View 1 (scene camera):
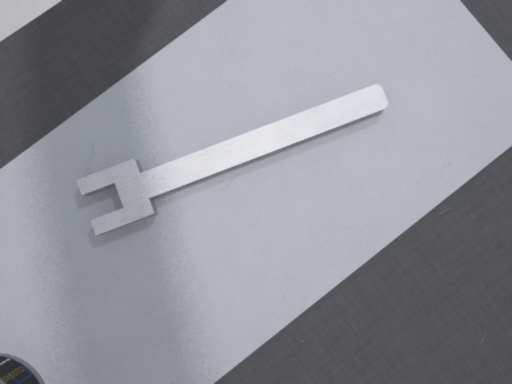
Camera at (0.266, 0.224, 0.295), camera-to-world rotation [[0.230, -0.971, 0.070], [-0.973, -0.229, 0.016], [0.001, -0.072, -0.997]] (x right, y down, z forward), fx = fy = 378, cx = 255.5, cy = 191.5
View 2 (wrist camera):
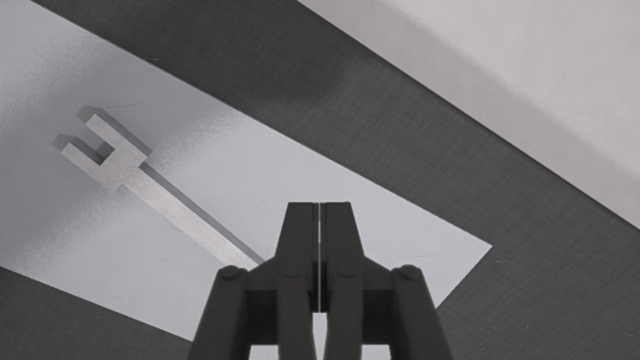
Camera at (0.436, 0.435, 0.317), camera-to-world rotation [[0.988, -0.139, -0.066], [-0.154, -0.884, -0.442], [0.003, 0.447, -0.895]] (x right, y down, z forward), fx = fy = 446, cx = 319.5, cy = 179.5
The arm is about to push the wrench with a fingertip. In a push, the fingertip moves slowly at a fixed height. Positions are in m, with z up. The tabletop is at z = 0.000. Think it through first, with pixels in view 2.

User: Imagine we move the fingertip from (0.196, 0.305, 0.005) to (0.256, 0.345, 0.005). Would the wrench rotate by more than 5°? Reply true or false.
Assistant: Center of mass: (196, 222)
Path: (44, 191) to (97, 132)
Looking along the push, its line passes 0.101 m left of the center of mass.
Pushing on the left turns it clockwise.
Answer: true
